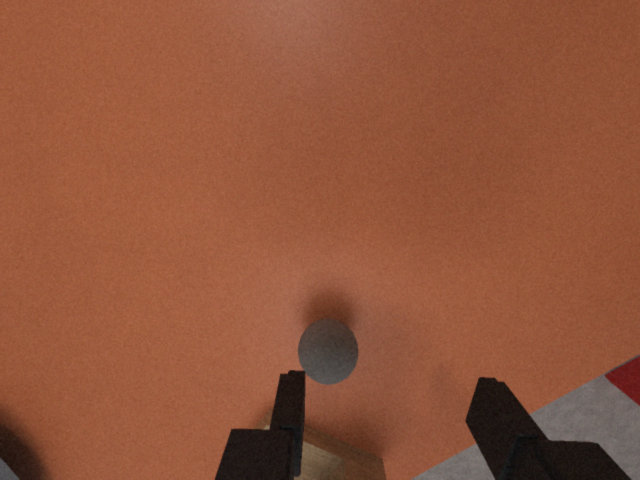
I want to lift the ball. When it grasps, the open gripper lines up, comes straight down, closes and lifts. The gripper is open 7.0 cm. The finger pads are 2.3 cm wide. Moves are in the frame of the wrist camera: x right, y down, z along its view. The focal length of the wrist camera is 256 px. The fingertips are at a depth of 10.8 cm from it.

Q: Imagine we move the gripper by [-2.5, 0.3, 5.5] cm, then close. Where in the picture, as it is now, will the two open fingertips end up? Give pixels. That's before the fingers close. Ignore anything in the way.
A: [271, 347] and [381, 351]

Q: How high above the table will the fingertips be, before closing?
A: 2.2 cm

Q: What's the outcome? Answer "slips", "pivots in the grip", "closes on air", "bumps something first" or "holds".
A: holds
